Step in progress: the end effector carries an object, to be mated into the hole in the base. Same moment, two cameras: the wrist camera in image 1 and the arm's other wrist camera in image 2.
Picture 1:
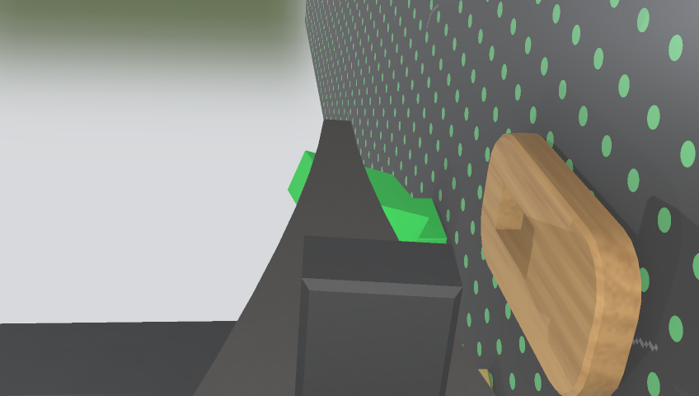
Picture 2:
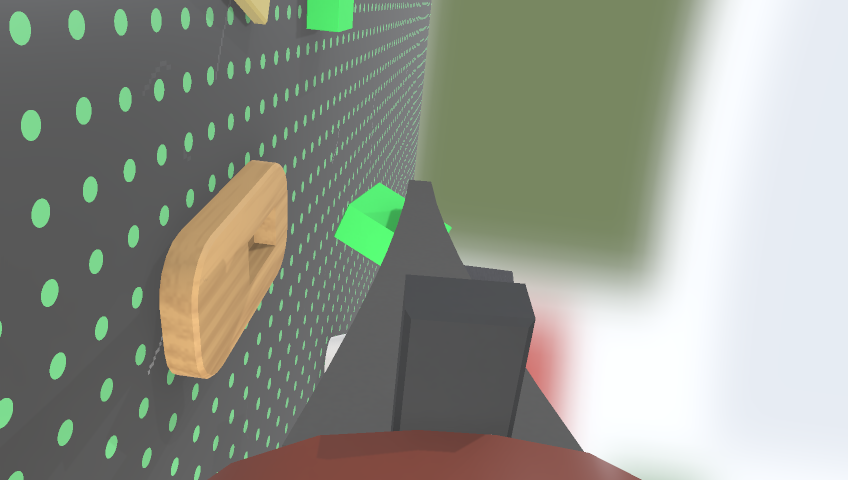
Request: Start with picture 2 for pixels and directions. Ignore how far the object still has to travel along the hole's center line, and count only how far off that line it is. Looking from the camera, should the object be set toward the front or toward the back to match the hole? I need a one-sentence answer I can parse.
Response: It should be set toward the front.
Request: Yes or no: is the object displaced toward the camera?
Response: No
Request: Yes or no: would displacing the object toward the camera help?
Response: Yes
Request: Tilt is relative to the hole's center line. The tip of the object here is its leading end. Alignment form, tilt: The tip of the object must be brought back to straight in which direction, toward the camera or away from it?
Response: The tip must be brought back 4° toward the camera.
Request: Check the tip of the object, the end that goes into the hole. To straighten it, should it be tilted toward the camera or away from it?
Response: Toward the camera
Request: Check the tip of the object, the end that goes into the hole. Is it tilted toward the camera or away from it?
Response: Away from it
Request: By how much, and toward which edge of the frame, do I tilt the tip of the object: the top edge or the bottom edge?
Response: 25° toward the bottom edge
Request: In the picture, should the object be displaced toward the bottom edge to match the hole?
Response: Yes
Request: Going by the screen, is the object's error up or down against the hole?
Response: The error is up on the screen.
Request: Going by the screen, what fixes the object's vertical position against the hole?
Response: Bring it lower
